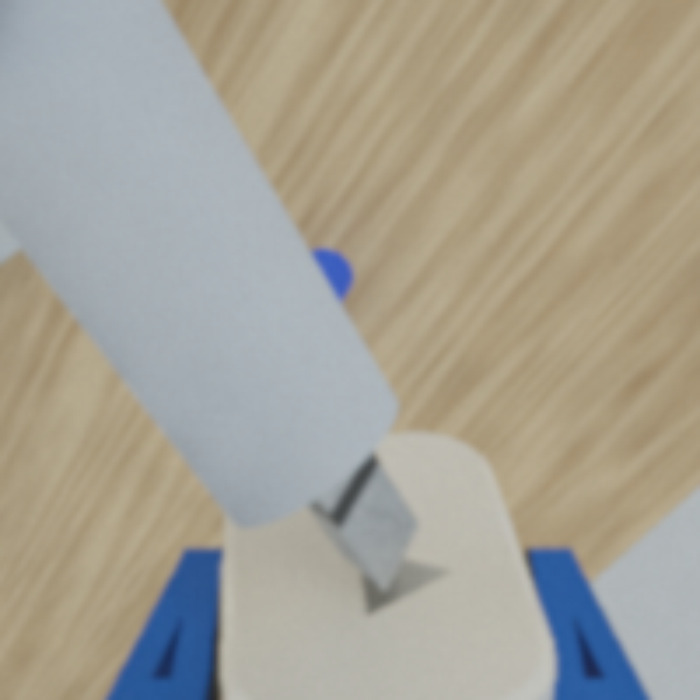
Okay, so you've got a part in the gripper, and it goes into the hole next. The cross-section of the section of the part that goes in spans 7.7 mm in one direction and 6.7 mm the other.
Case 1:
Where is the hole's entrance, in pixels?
(392, 576)
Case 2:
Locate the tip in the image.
(383, 560)
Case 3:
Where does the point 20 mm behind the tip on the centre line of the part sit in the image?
(265, 385)
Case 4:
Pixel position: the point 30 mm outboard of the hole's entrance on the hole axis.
(383, 266)
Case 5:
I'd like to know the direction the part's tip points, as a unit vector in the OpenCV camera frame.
[0.45, 0.72, 0.52]
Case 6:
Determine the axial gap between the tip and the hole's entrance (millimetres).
3.2
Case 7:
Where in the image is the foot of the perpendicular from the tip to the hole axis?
(391, 549)
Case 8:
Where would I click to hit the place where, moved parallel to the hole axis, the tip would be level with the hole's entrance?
(384, 587)
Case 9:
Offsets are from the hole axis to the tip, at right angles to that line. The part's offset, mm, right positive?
-0.7 mm
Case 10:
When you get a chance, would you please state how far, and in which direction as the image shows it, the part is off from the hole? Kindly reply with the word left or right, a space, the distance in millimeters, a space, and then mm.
left 0.7 mm
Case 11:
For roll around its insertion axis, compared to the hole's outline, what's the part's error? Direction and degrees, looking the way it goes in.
Counterclockwise 26°
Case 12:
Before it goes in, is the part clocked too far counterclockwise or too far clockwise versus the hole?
counterclockwise
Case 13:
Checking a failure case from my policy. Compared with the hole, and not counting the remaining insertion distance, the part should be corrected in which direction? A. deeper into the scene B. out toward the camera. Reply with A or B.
A
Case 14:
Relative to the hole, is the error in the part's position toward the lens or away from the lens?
Toward the lens
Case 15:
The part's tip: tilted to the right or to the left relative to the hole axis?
right
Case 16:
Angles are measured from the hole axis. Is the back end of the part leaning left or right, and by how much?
Left, 25°
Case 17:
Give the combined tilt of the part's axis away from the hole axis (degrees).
25
